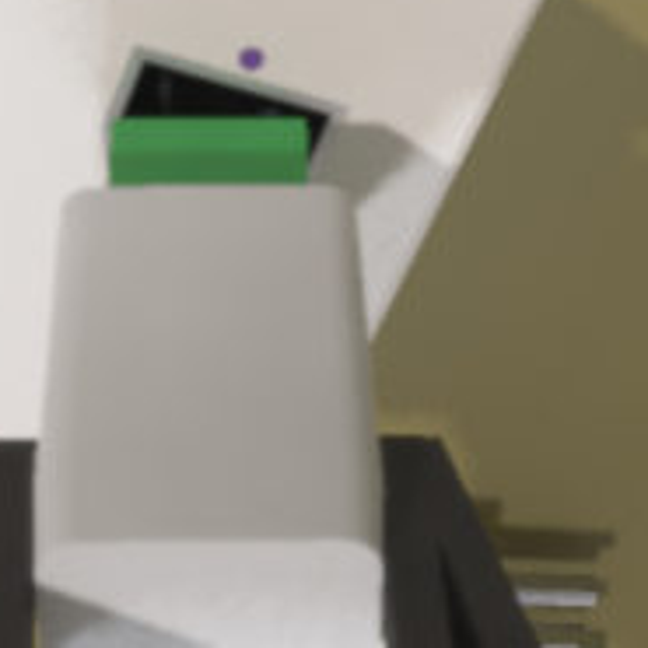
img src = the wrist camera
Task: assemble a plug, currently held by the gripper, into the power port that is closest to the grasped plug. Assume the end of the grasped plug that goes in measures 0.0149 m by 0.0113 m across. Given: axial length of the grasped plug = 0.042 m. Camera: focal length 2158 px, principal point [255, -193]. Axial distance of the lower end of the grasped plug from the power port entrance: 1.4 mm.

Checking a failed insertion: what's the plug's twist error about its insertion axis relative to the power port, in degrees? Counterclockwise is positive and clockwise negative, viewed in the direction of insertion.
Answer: 19.4°
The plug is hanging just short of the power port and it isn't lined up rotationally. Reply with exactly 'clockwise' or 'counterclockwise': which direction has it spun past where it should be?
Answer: counterclockwise
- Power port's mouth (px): [213, 145]
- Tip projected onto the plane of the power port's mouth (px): [208, 163]
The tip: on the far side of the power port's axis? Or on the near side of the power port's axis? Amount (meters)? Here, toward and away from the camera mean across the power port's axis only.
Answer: 0.0017 m to the far side
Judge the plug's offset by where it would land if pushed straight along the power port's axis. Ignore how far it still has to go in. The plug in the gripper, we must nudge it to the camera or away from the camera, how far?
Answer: To the camera, 1.7 mm.
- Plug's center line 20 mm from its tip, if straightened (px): [206, 350]
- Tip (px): [208, 174]
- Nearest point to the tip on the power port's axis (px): [212, 156]
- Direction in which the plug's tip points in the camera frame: [-0.02, -0.51, 0.86]
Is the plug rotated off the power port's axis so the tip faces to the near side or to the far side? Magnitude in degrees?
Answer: 2.6° to the near side
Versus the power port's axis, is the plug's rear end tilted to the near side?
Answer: No
